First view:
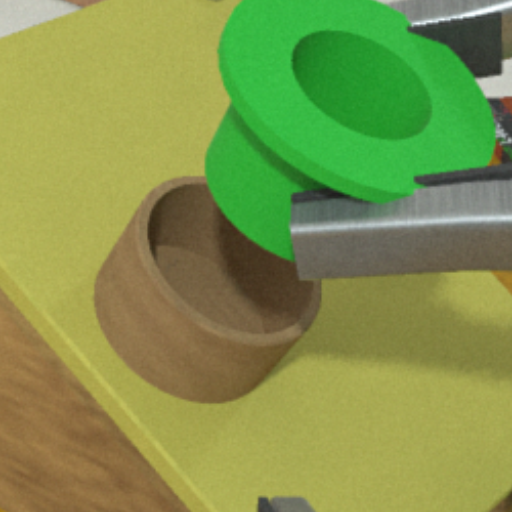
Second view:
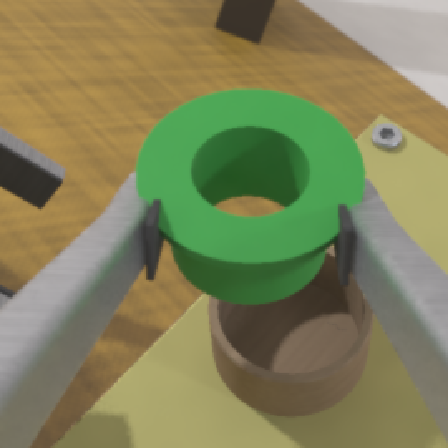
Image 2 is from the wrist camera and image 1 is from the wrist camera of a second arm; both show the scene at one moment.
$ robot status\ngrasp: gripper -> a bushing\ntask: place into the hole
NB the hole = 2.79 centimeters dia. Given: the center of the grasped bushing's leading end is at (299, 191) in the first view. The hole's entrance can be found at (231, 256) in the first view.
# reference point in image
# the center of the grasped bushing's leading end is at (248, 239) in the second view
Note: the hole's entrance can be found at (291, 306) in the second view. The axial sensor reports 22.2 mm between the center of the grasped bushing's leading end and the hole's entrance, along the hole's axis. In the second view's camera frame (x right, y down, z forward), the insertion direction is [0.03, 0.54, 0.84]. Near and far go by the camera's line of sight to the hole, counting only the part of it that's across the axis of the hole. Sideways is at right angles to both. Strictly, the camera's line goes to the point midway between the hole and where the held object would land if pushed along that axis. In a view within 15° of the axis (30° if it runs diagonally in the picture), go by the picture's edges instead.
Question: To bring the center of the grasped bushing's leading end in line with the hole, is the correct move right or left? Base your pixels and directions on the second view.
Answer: right
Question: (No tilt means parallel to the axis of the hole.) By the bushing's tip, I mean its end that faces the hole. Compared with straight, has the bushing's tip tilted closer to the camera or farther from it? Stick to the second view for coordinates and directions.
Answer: Closer to the camera.
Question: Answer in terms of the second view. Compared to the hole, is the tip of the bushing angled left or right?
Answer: Left.
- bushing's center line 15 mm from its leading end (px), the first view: (350, 104)
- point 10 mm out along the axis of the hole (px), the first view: (264, 213)
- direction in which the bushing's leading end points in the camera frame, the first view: [-0.29, 0.50, 0.81]
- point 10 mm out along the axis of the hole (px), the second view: (291, 280)
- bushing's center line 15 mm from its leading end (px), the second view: (250, 182)
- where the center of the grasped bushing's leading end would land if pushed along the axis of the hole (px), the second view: (251, 300)
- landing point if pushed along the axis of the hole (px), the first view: (221, 291)
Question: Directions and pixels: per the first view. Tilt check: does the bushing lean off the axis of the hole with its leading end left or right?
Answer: right
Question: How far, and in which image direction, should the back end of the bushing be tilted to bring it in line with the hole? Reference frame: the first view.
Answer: 6° to the right
